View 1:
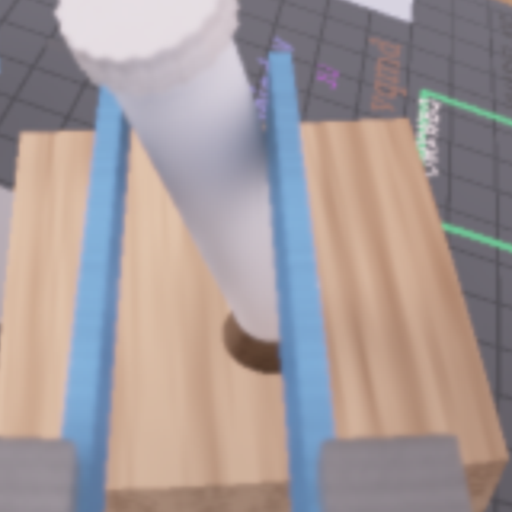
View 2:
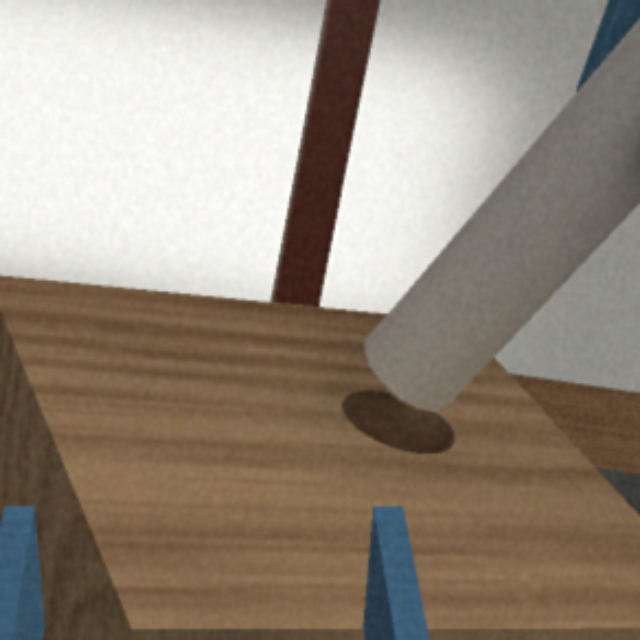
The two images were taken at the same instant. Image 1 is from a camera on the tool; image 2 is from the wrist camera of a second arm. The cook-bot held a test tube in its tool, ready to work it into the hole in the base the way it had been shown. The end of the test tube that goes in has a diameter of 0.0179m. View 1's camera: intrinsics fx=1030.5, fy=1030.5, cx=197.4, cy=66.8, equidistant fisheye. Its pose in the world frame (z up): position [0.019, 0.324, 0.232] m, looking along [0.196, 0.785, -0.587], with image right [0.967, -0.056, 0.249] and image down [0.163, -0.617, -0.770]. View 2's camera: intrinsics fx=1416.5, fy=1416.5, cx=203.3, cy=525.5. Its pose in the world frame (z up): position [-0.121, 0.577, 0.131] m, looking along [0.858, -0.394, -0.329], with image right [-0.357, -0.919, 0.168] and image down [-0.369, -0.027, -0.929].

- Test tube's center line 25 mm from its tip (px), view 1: (252, 244)
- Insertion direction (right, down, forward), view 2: [-0.25, 0.81, 0.53]
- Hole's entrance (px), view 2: (398, 421)

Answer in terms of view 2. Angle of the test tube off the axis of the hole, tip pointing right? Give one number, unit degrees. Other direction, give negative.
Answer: -18.9

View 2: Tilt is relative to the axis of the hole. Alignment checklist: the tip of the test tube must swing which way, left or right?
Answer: right
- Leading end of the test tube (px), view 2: (404, 375)
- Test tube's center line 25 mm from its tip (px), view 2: (498, 270)
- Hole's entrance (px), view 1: (271, 334)
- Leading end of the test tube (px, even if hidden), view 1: (278, 301)
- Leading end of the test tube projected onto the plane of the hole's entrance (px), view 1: (275, 327)
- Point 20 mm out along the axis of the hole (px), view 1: (277, 270)
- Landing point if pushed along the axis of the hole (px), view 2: (388, 417)

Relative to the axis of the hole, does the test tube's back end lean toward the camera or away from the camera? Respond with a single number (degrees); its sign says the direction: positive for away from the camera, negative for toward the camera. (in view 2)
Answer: -5.8

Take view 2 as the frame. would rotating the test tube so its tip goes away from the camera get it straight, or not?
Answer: no
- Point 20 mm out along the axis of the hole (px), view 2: (438, 318)
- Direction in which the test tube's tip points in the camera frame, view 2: [-0.51, 0.60, 0.61]
